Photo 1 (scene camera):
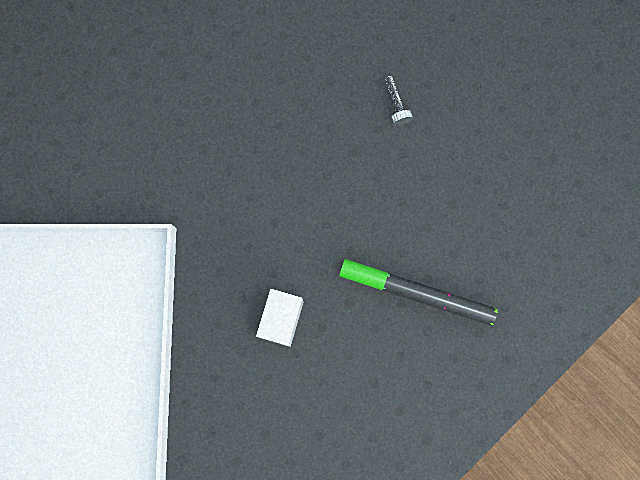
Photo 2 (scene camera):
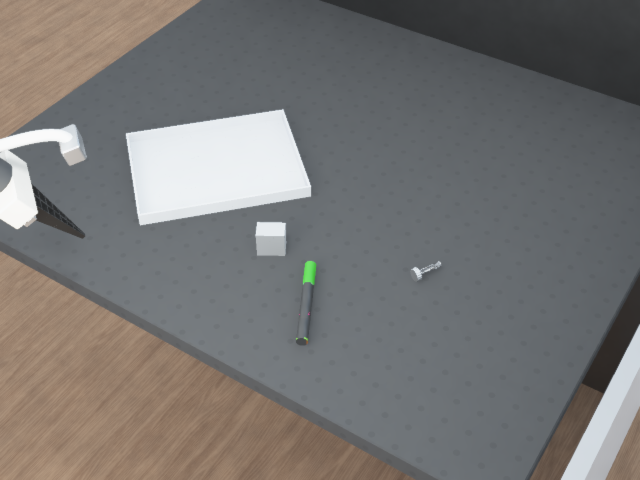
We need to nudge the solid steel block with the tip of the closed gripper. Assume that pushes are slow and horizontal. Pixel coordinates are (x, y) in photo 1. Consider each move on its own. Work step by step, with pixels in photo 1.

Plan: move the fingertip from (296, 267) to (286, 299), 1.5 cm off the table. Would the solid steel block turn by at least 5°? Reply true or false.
Center of mass: (280, 318)
The line of the push goes through the center of mass.
That leaves almost no lever to turn it.
Answer: false

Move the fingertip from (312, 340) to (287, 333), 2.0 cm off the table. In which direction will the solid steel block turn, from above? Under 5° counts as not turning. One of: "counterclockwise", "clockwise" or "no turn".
Center of mass: (280, 318)
Looking along the push, its line passes 1.0 cm left of the center of mass.
Pushing on the left turns it clockwise.
Answer: clockwise

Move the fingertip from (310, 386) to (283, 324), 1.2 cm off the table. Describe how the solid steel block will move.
Center of mass: (280, 318)
The line of the push goes through the center of mass.
The fingertip meets that side 36° from head-on, so it slides along it, and the force ends up left of the center of mass.
That turns it clockwise.
Answer: It slides, and turns clockwise by about 20° (seen from above).

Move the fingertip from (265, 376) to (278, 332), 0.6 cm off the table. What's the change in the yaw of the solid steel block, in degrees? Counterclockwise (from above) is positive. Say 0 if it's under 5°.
Center of mass: (280, 318)
The line of the push goes through the center of mass.
That leaves almost no lever to turn it.
Answer: 0

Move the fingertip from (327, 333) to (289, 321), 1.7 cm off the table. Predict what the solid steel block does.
Center of mass: (280, 318)
Looking along the push, its line passes 0.1 cm left of the center of mass.
That leaves almost no lever to turn it.
Answer: It slides along with almost no turn.
